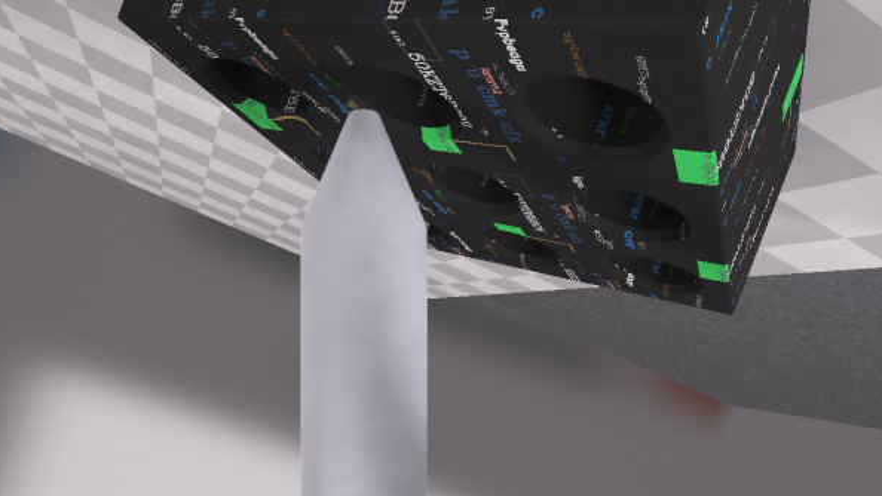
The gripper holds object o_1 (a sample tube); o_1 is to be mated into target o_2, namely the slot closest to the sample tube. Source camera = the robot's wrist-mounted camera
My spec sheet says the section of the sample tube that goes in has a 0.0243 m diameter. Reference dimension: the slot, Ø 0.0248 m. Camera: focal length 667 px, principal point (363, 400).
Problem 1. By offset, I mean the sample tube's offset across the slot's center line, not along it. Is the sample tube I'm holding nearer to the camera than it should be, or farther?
It's nearer than it should be.

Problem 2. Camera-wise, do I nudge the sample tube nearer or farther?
farther

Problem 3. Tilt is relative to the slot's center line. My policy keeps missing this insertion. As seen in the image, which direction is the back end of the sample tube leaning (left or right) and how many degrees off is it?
Right, 20 degrees

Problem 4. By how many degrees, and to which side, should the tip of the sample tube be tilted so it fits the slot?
20° to the right

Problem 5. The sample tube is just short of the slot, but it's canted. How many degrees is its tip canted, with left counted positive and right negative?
+20°

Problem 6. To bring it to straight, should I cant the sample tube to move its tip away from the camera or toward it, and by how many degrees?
Tip toward the camera, 4°

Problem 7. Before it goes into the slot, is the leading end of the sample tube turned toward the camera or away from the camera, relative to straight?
away

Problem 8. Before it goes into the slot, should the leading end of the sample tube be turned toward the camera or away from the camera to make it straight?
toward

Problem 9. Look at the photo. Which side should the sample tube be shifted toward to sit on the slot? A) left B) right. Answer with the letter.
B

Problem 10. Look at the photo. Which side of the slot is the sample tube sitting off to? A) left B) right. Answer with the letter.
A

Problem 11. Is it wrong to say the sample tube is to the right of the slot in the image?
Yes
